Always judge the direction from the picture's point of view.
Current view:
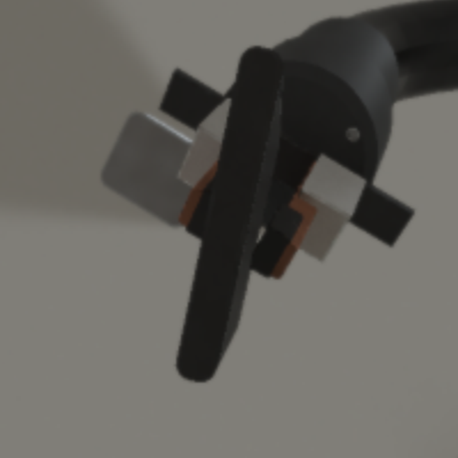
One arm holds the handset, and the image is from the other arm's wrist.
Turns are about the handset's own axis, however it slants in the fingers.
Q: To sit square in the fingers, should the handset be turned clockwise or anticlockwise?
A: Clockwise
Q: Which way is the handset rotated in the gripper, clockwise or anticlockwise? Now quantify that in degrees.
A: Anticlockwise, 17°
